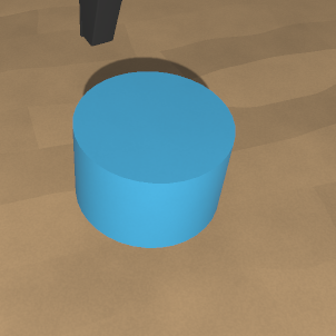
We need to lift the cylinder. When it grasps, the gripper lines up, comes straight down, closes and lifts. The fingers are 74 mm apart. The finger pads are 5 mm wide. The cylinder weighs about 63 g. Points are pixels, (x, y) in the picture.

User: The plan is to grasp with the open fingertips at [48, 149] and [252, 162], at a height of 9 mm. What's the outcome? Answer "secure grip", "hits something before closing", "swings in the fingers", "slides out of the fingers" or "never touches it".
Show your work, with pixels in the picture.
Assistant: Way in: clear.
The fingers overlap it by 24 mm from their tips.
Width at the pads: 50 mm
Once gripped, the pads press on it about 15° from head-on.
Weight: about 63 g
Center of mass: [150, 155], 7 mm horizontally from the middle of where it's gripped
The pads can hold that.
Answer: secure grip
